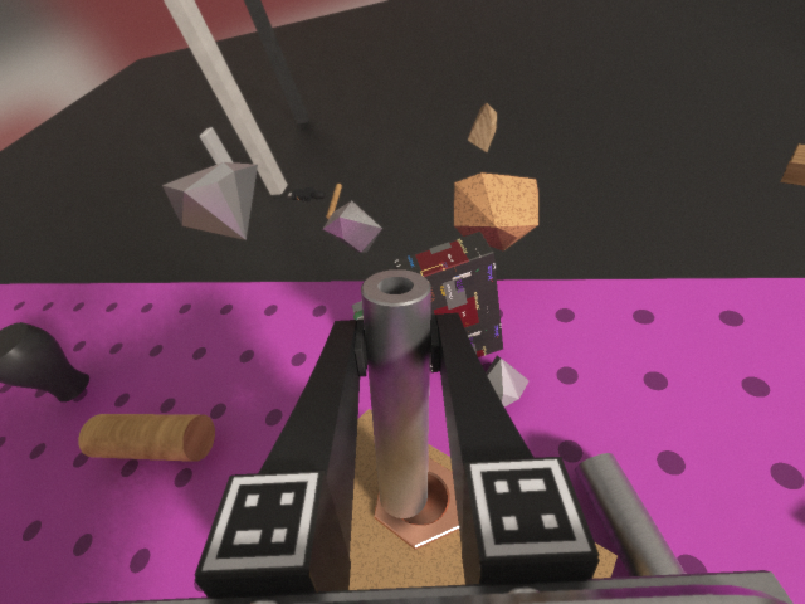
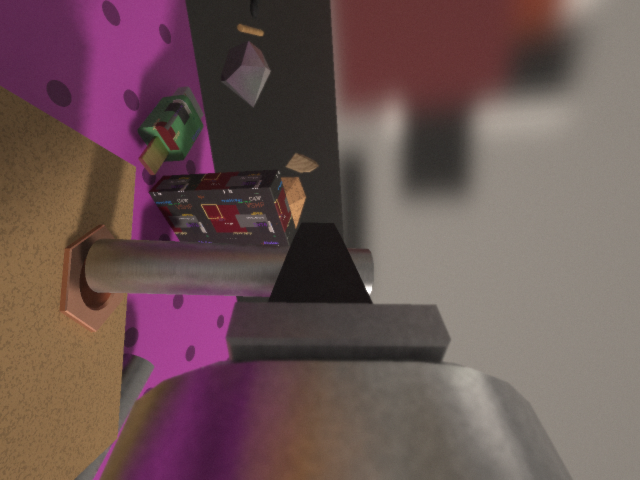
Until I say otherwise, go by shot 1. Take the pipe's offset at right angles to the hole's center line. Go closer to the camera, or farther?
Farther.
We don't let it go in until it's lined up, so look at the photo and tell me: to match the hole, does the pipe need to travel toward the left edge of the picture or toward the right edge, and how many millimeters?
Toward the right edge, 6.9 mm
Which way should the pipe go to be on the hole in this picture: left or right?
right
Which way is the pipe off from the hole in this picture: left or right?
left
